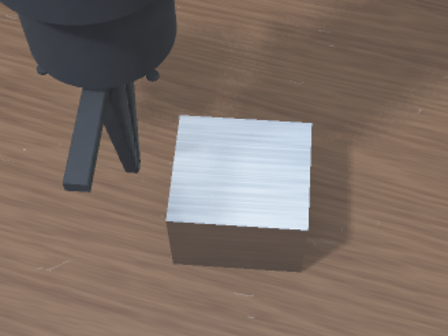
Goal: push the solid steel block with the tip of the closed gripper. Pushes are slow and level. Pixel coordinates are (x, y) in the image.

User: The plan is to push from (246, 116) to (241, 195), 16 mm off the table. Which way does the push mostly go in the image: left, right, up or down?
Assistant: down

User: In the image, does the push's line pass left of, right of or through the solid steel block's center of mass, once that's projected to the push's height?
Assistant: Through it

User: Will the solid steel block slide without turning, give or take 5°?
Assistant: Yes.
